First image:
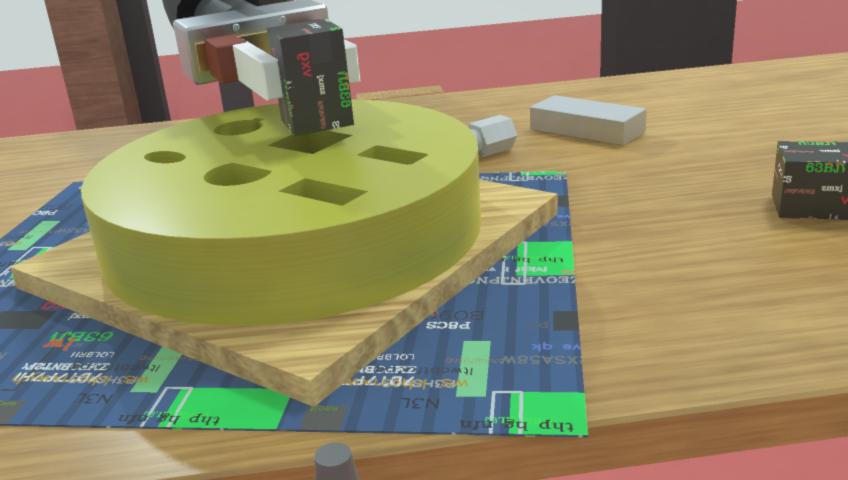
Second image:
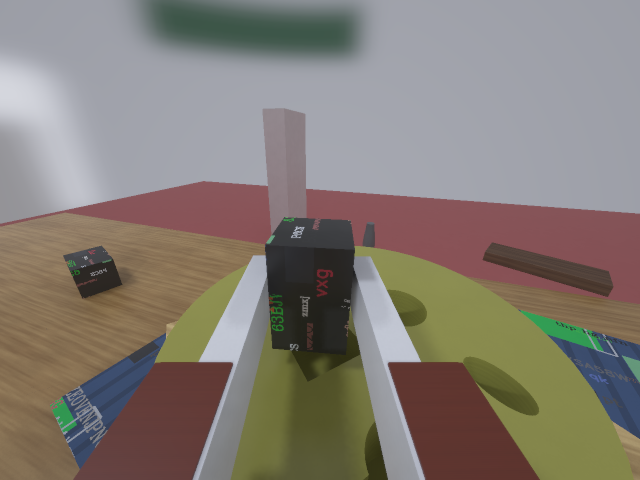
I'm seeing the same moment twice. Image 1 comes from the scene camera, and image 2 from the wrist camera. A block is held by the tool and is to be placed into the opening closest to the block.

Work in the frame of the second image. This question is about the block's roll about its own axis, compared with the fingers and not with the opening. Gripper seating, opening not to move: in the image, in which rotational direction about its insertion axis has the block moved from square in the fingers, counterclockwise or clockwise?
Clockwise

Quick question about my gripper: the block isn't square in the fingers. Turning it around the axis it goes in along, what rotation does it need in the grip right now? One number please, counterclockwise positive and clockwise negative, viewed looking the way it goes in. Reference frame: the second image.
6°

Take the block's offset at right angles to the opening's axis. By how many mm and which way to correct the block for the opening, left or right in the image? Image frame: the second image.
5.7 mm right

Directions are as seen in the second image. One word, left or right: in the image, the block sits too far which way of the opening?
left

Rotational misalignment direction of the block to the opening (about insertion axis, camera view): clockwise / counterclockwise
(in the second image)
clockwise

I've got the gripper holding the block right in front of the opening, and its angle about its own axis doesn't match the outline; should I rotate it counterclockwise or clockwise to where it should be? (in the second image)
Rotate it 34° counterclockwise.
